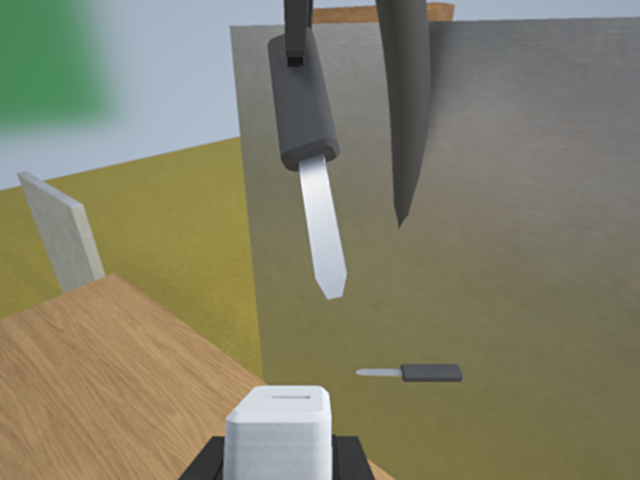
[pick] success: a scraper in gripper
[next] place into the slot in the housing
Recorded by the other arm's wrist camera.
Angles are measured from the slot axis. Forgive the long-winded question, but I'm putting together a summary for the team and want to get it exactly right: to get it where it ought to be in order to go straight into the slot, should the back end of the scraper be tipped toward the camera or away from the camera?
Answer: Toward

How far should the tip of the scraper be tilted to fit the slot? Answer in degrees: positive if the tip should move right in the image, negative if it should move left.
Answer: -8°

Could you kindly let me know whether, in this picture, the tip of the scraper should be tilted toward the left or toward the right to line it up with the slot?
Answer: The tip should be tilted toward the left.

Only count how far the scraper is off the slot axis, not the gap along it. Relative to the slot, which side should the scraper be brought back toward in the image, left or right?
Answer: Left

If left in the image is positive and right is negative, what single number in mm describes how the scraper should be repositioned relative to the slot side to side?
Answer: +13.9 mm

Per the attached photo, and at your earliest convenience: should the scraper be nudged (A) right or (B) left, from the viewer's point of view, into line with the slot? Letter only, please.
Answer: B
